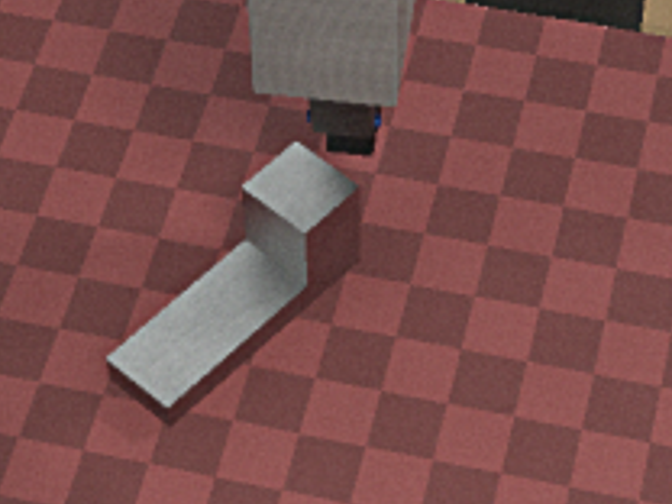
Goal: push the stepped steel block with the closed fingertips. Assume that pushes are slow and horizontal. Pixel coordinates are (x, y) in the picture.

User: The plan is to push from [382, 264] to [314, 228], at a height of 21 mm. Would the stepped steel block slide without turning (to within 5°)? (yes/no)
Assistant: no

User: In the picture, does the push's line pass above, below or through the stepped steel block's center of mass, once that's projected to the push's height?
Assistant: Above it

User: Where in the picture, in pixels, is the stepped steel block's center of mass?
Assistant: [262, 270]

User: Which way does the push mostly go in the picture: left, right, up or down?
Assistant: left
